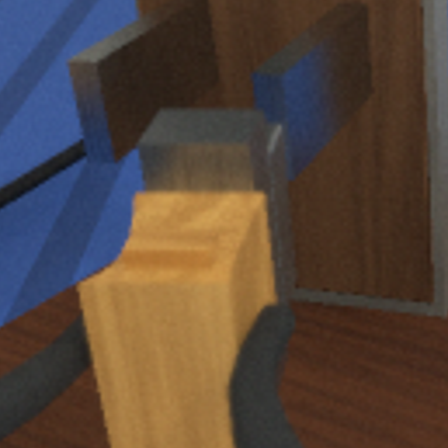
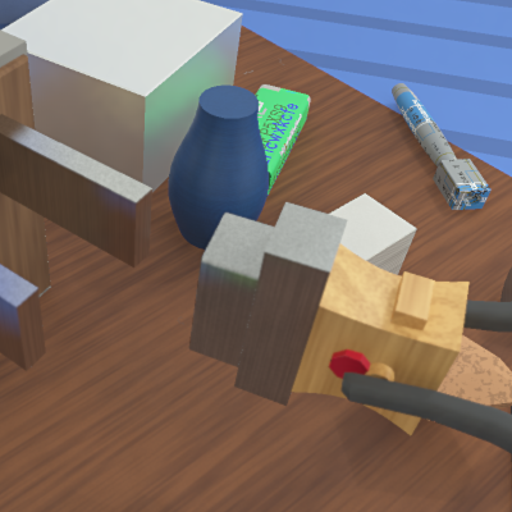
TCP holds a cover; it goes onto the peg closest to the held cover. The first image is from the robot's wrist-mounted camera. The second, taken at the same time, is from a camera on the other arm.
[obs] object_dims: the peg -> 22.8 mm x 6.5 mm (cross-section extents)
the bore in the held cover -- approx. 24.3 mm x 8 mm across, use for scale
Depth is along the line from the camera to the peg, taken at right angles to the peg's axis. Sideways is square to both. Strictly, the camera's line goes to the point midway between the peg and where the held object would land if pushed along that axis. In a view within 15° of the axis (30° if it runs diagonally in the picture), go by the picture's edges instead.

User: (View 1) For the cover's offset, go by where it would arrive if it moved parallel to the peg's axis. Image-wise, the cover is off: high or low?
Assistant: Low
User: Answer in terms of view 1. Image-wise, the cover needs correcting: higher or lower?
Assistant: Higher
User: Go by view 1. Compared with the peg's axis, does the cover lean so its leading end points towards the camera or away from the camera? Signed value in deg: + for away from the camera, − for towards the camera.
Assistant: 9.4
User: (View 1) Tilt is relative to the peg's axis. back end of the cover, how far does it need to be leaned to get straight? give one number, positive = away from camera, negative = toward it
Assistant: +9.4°
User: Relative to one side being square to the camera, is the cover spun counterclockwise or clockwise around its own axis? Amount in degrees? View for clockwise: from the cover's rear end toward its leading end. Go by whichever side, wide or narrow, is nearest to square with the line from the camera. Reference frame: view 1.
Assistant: 26.0° counterclockwise
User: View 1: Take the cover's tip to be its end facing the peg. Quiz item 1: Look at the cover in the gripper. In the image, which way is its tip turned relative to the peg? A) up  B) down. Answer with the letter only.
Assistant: A
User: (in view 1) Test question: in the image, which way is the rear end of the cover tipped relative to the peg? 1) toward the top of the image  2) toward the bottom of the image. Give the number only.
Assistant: 2
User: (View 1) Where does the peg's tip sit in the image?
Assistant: (273, 128)
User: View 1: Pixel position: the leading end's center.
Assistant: (243, 205)
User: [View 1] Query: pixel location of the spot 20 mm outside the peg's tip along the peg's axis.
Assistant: (230, 168)
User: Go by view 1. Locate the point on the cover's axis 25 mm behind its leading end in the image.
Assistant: (214, 272)
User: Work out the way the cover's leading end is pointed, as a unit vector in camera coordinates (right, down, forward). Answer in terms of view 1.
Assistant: [0.00, -0.48, 0.88]
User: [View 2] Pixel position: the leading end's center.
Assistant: (206, 283)
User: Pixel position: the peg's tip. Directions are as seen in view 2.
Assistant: (142, 229)
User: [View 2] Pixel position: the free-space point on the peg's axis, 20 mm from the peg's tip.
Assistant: (210, 265)
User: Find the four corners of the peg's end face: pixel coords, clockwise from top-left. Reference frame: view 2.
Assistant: (136, 202), (152, 188), (149, 253), (134, 268)
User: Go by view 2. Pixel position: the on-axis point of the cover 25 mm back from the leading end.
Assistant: (305, 316)
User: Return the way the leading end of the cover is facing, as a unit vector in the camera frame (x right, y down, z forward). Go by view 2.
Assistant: [-0.91, -0.30, 0.29]
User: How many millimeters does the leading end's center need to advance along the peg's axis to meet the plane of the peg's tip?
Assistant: 19.0 mm
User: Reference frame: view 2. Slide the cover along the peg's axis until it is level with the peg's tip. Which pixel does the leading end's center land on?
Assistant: (144, 249)
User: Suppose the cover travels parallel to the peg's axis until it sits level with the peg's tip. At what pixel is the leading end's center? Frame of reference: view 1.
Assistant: (282, 164)
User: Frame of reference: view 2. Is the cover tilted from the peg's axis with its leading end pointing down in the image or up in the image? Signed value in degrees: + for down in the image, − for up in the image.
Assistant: 10.0
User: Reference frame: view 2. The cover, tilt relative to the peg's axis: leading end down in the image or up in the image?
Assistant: down
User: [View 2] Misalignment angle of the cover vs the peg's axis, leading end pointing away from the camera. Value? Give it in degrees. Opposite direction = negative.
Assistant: -9.0
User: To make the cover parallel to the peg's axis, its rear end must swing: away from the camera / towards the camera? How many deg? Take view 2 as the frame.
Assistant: 9.0° towards
